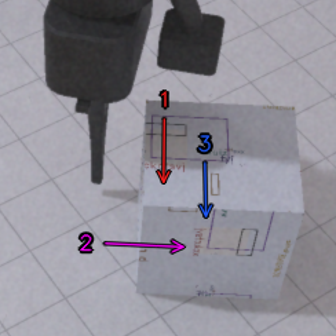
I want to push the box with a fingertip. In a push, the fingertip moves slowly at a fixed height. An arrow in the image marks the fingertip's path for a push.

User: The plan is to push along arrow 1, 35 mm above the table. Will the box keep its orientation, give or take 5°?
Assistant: No.
